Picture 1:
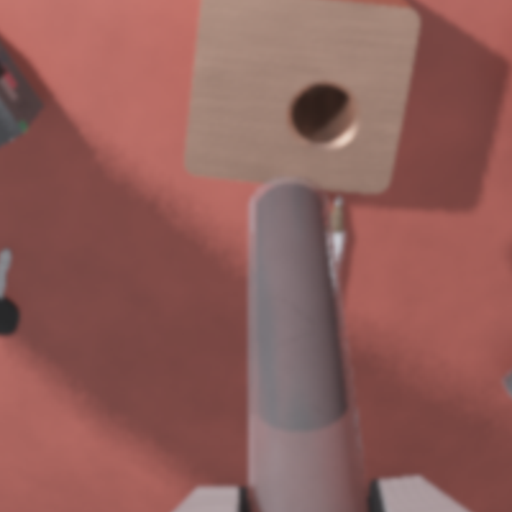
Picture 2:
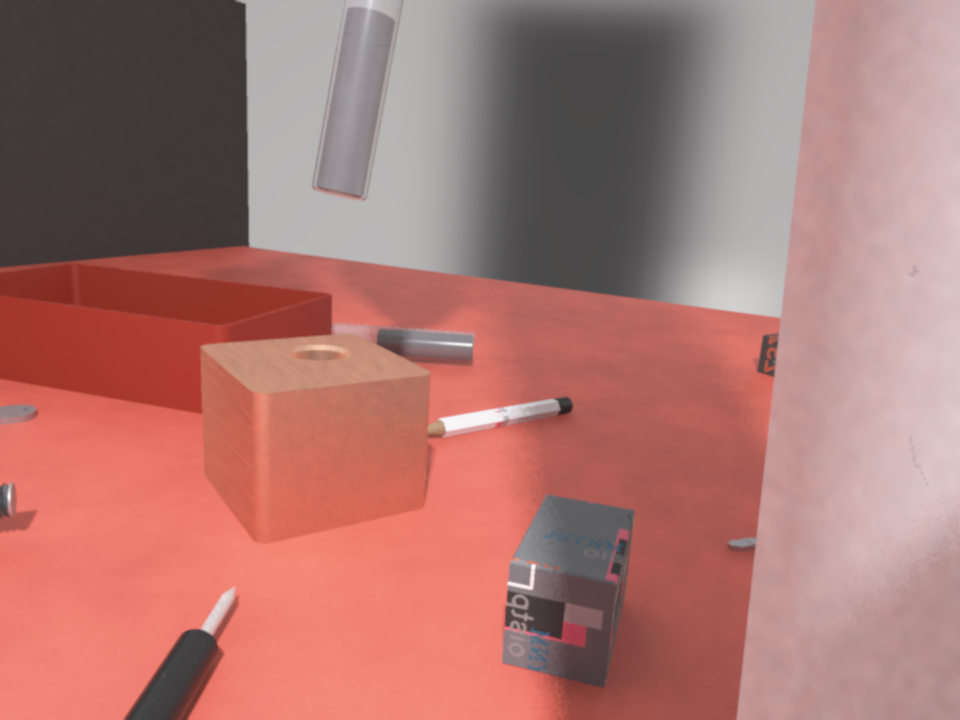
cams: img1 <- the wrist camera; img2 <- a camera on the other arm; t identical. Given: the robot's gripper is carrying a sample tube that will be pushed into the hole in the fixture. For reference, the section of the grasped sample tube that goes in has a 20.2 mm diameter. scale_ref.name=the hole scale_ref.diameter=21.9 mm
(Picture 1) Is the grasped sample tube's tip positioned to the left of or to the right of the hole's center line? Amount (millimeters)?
14.2 mm left
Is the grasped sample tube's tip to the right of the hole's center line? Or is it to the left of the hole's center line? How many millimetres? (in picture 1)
14.2 mm left
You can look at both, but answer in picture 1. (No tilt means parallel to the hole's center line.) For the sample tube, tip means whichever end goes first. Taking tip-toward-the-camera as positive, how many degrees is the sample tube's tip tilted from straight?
11 degrees
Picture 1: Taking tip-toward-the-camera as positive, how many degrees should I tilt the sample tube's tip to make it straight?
-11 degrees
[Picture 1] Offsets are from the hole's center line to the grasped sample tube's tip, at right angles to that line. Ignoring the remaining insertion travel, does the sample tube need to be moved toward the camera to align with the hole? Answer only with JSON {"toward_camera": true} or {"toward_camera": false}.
{"toward_camera": false}
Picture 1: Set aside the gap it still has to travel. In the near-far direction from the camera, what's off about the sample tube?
It's too near the camera.
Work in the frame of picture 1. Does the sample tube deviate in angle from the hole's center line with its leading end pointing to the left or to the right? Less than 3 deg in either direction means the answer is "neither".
neither
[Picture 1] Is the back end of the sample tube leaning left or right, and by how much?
Left, 2°
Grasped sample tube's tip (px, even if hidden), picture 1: (289, 204)
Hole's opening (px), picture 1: (323, 116)
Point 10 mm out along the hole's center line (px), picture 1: (326, 127)
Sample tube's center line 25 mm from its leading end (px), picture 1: (293, 272)
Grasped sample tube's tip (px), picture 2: (339, 195)
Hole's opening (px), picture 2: (319, 352)
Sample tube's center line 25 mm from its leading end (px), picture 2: (351, 126)
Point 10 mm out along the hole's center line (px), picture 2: (319, 327)
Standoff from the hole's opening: 62.6 mm
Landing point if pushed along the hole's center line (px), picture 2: (336, 360)
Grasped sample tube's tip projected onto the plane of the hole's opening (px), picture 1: (280, 115)
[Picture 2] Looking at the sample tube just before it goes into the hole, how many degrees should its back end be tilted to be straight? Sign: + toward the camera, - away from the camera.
+6°
